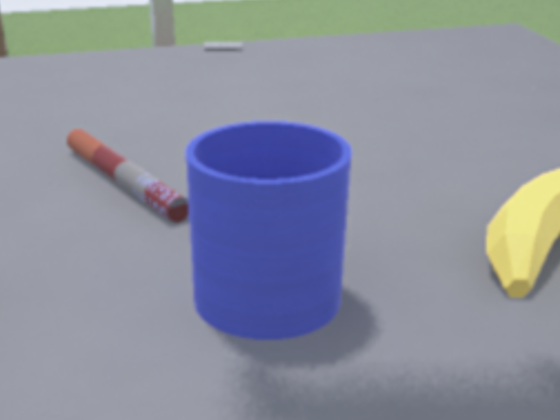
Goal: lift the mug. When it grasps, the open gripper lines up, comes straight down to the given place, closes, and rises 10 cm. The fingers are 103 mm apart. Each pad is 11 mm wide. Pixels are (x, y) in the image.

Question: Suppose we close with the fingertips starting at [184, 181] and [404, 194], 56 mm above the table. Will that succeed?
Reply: Yes
